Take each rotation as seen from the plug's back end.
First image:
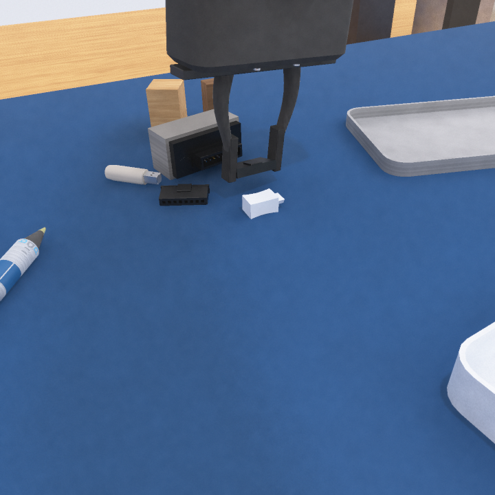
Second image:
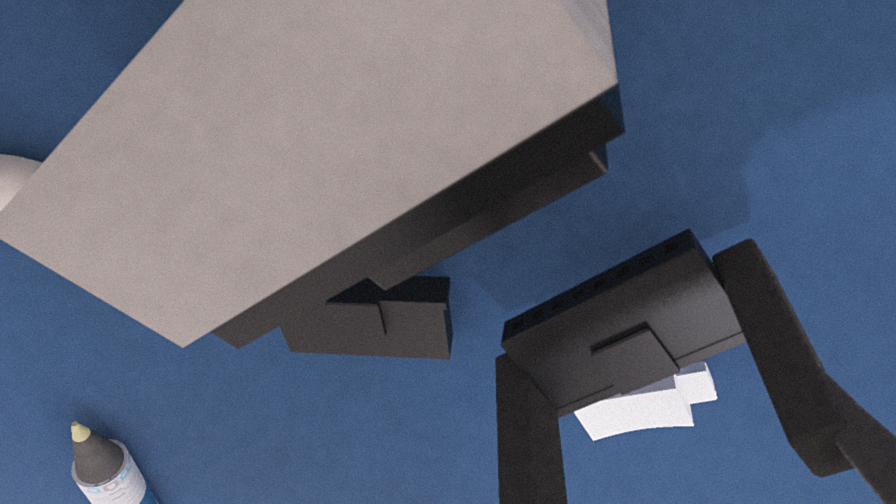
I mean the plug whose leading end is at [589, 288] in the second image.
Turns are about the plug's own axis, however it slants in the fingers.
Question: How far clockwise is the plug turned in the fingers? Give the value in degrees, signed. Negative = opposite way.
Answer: 0
